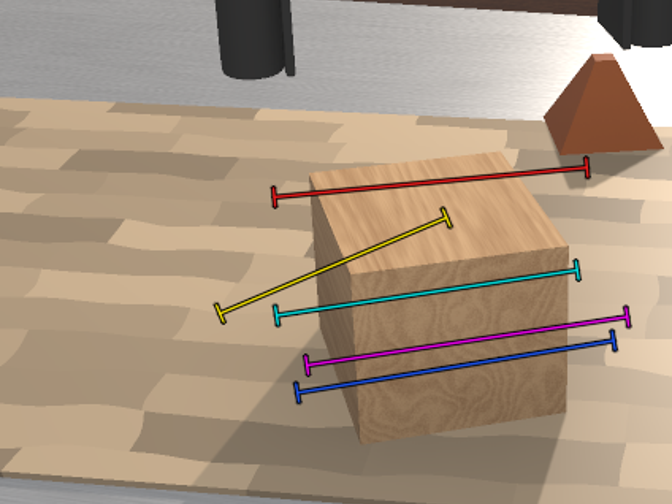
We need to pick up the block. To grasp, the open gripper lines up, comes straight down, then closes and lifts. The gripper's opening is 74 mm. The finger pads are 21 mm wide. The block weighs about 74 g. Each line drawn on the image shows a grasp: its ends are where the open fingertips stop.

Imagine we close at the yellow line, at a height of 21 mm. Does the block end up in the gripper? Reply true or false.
false
